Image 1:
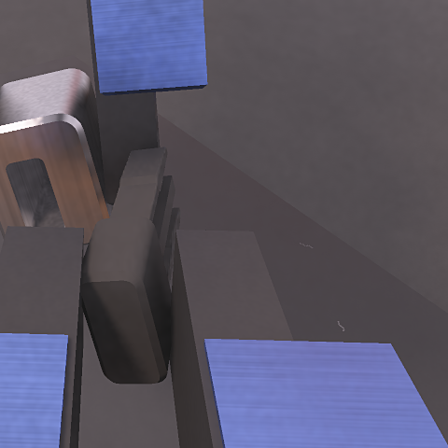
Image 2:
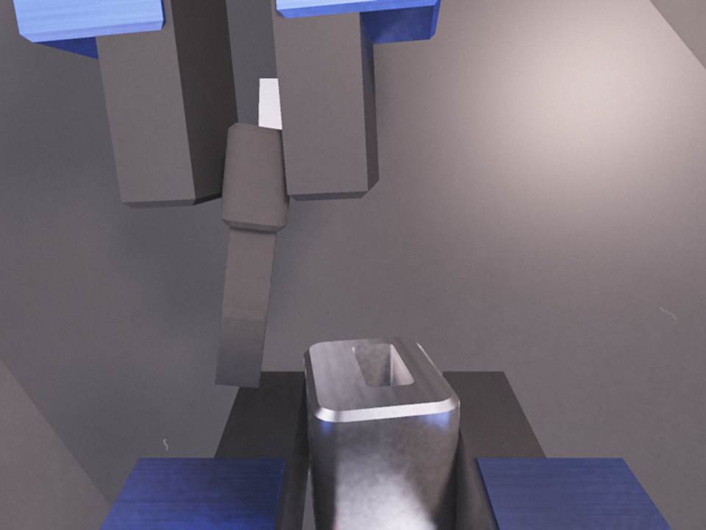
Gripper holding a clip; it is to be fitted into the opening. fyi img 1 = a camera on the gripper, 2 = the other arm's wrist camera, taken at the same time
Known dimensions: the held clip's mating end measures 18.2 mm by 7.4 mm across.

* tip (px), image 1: (156, 183)
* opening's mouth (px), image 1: (36, 199)
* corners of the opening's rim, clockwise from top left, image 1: (3, 164), (42, 156), (67, 233), (30, 240)
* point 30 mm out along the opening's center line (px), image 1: (12, 290)
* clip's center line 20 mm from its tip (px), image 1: (142, 242)
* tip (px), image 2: (241, 367)
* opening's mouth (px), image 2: (380, 363)
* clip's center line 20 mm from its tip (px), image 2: (252, 261)
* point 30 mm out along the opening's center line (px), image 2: (379, 203)
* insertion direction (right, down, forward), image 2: [0.02, 0.98, 0.22]
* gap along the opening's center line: 1 mm
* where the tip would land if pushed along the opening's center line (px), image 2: (241, 371)
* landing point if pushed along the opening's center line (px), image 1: (156, 181)
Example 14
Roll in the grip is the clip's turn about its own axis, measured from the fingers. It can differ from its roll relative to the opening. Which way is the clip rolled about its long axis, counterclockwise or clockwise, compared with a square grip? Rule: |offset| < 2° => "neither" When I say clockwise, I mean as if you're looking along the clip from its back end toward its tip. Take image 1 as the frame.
counterclockwise
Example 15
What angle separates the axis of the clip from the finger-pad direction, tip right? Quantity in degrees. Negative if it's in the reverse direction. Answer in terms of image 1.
+11
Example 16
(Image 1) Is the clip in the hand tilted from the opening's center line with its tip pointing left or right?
right
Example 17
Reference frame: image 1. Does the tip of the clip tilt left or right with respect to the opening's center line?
right
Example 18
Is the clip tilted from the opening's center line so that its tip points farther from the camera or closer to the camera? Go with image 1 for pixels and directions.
closer
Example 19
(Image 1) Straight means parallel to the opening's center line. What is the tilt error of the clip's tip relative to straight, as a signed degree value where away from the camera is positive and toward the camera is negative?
-4°
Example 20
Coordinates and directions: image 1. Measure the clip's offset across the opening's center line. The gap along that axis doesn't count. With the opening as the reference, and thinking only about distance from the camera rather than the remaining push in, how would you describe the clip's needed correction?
Further from the camera
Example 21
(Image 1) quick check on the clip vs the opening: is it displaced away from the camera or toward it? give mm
toward the camera, 8 mm
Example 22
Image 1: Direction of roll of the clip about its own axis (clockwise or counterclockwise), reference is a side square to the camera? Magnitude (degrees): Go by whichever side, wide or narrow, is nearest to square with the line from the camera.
23° counterclockwise
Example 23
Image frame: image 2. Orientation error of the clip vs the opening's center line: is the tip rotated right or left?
left
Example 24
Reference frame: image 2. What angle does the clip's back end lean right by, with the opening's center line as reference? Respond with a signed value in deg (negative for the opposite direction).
+9
